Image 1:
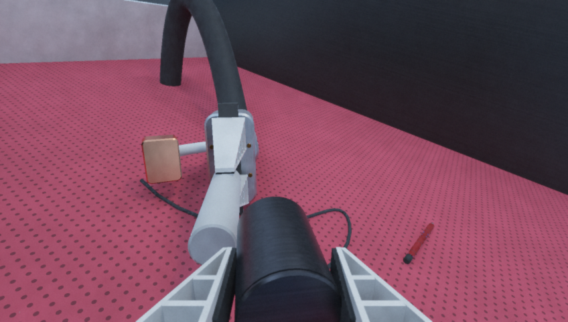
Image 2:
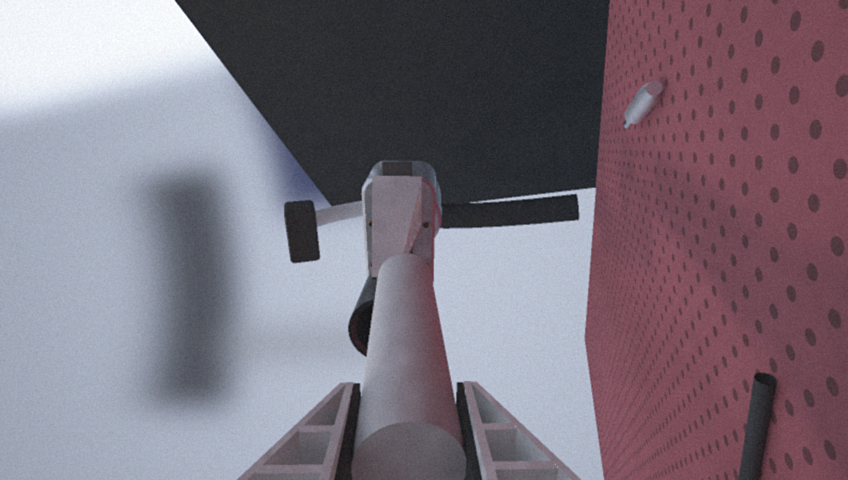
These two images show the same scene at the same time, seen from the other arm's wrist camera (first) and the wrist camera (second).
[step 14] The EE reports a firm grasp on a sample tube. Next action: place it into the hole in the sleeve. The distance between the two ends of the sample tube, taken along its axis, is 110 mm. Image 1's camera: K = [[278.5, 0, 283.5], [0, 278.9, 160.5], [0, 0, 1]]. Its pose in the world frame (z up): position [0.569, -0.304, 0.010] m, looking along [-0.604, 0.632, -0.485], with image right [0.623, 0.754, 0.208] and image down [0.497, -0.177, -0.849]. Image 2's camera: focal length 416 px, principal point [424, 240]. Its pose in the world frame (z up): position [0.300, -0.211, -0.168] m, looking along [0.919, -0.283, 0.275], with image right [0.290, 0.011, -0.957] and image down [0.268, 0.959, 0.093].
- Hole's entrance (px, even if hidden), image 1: [273, 228]
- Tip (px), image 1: [212, 247]
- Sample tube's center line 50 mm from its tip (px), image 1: [221, 207]
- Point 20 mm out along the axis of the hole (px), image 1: [269, 209]
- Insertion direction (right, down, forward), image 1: [0.14, 0.32, -0.94]
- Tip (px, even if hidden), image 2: [404, 277]
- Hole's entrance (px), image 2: [383, 330]
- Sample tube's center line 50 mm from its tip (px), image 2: [406, 331]
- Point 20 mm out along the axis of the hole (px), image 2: [377, 352]
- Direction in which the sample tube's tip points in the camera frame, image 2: [-0.05, -0.29, 0.95]
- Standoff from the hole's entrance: 4.8 mm
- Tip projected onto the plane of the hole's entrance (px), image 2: [405, 274]
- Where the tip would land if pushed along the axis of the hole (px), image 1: [211, 253]
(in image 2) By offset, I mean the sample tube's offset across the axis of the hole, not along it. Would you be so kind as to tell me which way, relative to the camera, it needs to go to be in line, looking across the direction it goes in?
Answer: Away from the camera
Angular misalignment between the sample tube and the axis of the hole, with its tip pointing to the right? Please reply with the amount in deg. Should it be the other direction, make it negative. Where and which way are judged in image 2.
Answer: -5
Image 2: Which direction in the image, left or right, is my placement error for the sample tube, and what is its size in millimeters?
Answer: Right, 4.6 mm
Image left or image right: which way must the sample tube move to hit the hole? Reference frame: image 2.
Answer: Image left
